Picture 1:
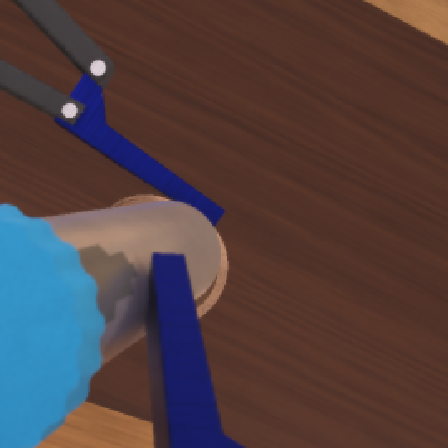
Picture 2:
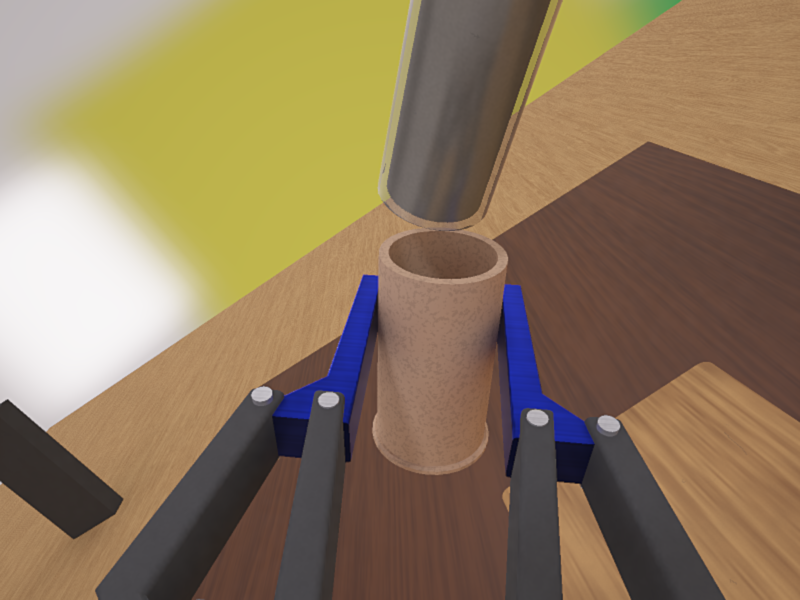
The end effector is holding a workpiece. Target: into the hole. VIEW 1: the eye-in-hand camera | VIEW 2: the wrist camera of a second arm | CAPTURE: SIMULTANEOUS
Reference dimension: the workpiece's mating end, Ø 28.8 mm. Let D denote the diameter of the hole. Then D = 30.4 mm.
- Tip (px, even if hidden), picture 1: [167, 253]
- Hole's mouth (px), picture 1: [165, 267]
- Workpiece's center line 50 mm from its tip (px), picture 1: [121, 271]
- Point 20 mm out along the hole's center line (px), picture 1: [173, 274]
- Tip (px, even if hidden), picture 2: [432, 197]
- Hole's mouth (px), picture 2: [443, 253]
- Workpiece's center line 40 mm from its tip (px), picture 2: [474, 41]
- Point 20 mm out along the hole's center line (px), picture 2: [448, 183]
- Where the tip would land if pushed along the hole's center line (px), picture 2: [429, 258]
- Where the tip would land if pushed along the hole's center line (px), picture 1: [160, 248]
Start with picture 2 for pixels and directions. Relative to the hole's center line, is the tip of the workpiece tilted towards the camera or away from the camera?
Away
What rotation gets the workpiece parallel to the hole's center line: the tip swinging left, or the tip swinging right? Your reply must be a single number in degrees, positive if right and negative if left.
10
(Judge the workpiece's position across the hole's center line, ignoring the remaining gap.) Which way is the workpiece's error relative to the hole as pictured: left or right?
Left
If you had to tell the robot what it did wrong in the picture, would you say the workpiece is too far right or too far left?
I'd say it's too far left.
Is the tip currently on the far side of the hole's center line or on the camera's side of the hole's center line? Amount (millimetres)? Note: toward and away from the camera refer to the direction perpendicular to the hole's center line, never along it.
Camera's side, 4.2 mm
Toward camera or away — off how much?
4.2 mm toward the camera.
